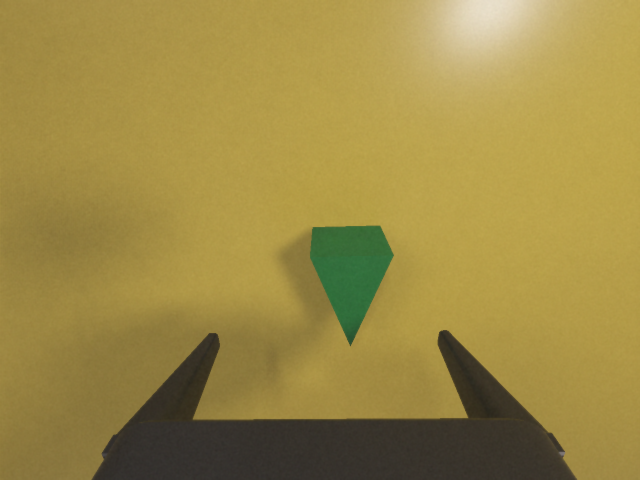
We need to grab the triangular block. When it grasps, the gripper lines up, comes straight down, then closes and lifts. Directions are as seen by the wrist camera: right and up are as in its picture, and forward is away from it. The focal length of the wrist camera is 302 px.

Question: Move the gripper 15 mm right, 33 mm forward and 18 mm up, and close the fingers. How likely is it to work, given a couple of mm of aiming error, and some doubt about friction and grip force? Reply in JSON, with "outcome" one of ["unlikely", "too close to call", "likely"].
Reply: {"outcome": "too close to call"}

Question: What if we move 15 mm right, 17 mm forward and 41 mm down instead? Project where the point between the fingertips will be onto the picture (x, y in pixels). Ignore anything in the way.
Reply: [356, 409]

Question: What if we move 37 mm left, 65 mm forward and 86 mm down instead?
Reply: [269, 436]
